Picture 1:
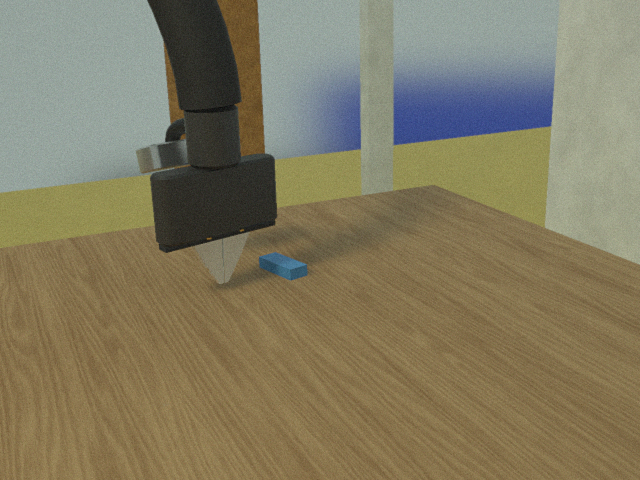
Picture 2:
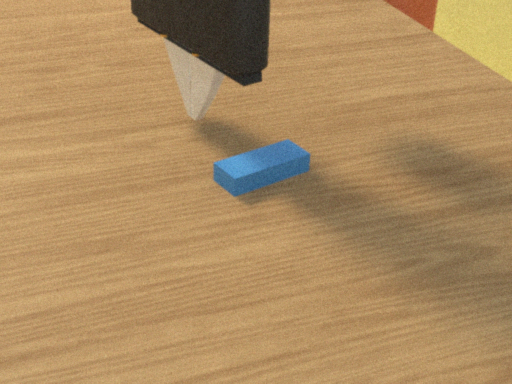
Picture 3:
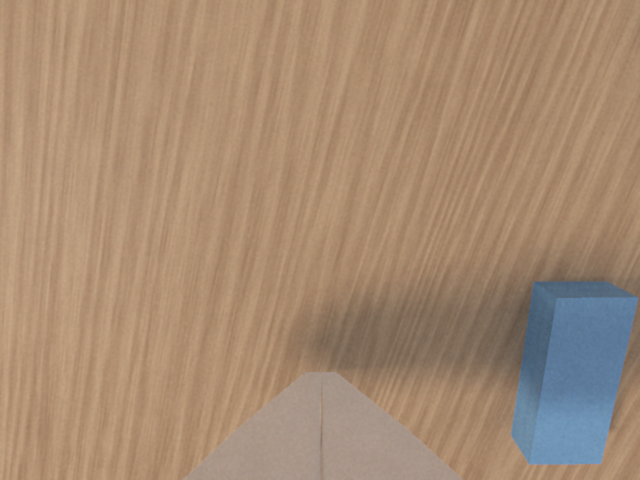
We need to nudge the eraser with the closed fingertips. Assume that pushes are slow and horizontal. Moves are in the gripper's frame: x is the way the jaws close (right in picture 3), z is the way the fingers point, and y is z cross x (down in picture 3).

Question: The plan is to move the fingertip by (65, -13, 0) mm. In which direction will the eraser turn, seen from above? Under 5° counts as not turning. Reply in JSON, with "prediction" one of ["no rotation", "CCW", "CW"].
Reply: {"prediction": "CW"}

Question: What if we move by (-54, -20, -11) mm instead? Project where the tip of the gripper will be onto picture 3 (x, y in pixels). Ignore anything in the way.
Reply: (84, 335)
